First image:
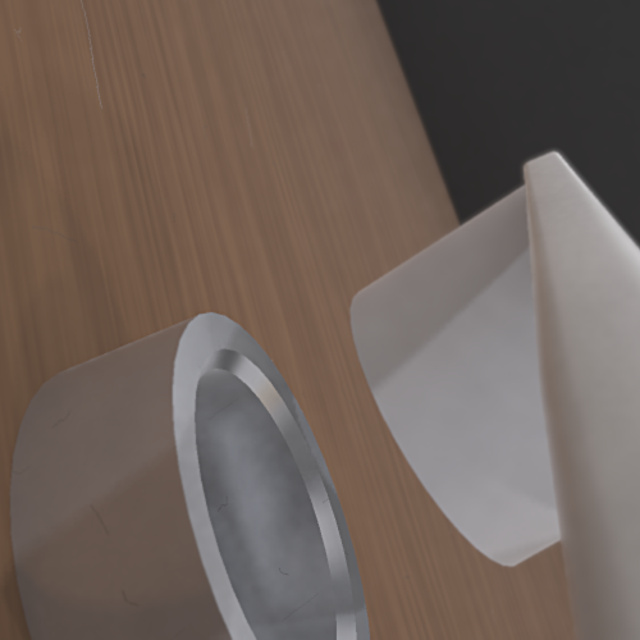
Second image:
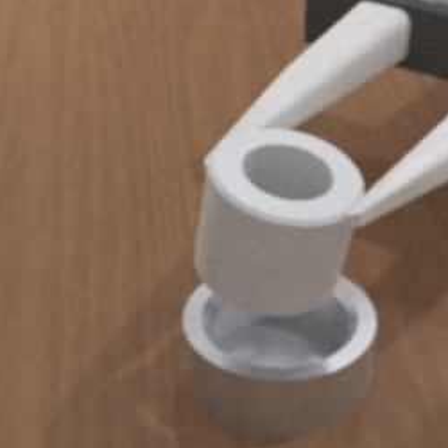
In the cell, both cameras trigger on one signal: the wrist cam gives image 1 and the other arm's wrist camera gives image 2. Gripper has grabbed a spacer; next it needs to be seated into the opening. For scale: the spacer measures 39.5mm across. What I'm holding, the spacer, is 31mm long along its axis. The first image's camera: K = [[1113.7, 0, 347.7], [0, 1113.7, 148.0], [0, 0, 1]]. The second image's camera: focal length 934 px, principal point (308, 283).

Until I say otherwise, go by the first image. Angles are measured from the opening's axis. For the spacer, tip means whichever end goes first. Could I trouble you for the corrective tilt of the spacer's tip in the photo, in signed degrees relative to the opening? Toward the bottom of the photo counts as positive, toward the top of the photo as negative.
-9°
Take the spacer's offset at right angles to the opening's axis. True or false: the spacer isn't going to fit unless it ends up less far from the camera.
True
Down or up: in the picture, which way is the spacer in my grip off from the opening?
up
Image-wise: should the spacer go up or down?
Down
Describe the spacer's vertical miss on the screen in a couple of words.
Too far up
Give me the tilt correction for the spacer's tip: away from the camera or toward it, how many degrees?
Toward the camera, 6°
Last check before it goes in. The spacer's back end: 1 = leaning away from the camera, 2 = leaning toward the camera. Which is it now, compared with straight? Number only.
2
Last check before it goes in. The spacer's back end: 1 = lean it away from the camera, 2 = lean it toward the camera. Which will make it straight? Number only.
1
